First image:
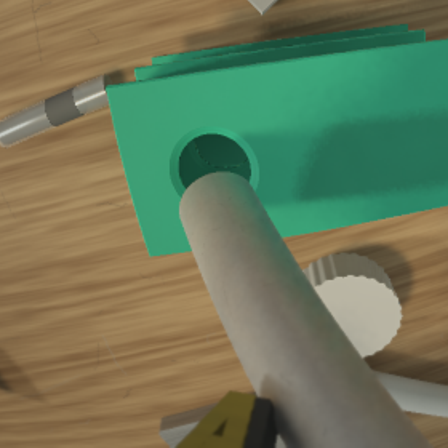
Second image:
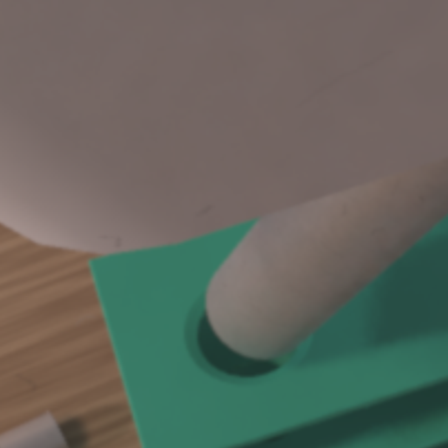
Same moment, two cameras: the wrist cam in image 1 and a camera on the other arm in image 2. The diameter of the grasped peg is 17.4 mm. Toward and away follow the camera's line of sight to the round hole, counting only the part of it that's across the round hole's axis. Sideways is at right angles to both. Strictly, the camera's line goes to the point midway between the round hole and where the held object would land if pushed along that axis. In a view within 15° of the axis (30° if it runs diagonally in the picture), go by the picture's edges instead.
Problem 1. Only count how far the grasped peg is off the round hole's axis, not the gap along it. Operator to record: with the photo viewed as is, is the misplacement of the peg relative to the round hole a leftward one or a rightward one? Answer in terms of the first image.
Rightward
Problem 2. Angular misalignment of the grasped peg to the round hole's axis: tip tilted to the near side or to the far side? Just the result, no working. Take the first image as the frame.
Near side
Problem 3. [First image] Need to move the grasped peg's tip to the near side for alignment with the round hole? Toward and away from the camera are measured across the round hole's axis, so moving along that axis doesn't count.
Yes
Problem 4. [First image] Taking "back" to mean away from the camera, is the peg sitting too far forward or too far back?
too far back
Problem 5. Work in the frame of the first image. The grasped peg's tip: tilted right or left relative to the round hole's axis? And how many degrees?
Left, 23°
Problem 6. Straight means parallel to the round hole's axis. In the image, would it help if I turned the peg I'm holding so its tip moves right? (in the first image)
Yes
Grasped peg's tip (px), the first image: [218, 206]
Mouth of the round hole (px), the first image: [213, 171]
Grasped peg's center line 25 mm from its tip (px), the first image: [258, 287]
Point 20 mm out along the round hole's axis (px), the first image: [203, 206]
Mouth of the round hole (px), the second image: [249, 328]
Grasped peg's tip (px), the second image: [259, 306]
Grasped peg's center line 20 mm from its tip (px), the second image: [304, 259]
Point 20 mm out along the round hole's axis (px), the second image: [241, 261]
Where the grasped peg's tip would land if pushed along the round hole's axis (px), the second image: [263, 344]
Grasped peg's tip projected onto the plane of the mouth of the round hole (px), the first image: [222, 186]
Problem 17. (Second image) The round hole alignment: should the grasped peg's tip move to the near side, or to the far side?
Far side
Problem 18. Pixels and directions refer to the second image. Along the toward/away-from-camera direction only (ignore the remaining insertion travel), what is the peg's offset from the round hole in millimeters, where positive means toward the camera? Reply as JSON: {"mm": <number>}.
{"mm": 3.4}
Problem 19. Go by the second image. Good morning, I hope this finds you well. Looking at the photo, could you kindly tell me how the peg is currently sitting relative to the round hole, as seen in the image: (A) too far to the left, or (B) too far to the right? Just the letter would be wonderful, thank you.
B
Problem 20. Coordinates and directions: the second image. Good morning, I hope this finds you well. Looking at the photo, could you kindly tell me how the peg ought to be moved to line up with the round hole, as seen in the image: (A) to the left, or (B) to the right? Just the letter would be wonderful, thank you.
A
